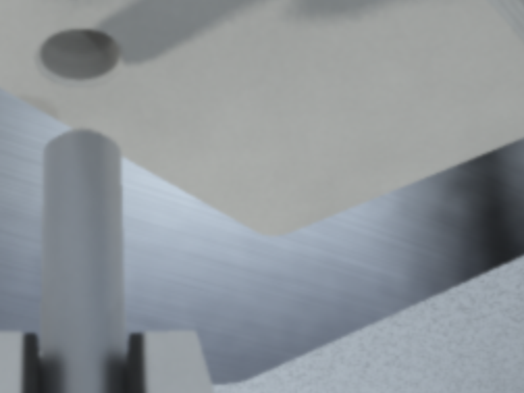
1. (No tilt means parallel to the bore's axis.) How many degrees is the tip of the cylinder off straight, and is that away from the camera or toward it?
2.5°, away from the camera
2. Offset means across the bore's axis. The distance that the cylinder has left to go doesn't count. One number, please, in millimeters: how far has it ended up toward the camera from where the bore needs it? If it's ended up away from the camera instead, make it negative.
-1.2 mm
